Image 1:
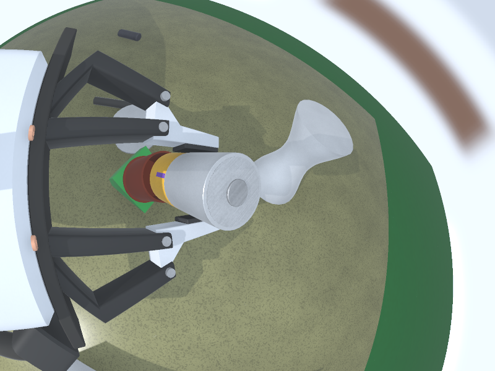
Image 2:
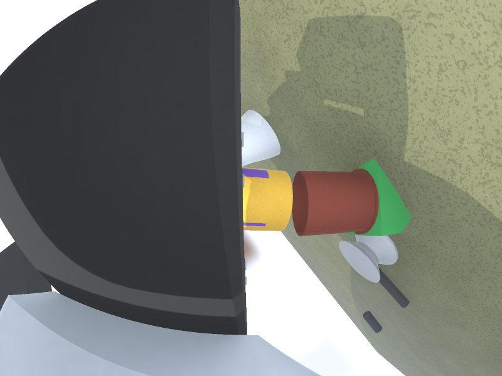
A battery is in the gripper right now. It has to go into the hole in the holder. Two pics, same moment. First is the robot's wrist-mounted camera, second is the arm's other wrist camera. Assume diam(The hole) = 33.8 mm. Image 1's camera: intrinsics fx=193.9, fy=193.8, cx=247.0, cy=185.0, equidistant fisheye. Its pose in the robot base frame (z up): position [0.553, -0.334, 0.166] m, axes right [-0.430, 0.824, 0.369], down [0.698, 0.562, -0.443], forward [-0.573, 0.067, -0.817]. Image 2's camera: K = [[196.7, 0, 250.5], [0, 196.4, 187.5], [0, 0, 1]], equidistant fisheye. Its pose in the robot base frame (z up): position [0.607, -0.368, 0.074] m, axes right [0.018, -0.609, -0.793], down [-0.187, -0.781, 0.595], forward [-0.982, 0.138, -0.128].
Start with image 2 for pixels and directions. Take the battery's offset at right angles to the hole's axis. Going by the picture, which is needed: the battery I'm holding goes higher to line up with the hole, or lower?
lower
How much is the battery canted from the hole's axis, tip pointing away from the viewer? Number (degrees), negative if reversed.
9
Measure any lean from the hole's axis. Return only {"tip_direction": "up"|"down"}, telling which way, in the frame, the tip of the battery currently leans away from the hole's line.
{"tip_direction": "down"}
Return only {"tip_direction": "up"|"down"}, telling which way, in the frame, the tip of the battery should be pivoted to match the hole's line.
{"tip_direction": "up"}
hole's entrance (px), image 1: x=165, y=176
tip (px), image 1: x=172, y=177
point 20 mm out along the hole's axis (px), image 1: x=179, y=174
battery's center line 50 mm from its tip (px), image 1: x=219, y=188
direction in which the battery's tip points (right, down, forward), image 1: [-0.73, -0.13, 0.67]
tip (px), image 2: x=281, y=201
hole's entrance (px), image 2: x=298, y=203
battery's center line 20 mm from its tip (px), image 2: x=245, y=198
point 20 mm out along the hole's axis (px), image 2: x=263, y=204
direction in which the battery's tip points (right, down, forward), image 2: [0.98, 0.07, 0.17]
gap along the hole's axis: 9.6 mm
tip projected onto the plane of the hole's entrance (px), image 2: x=298, y=200
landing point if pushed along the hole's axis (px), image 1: x=166, y=178
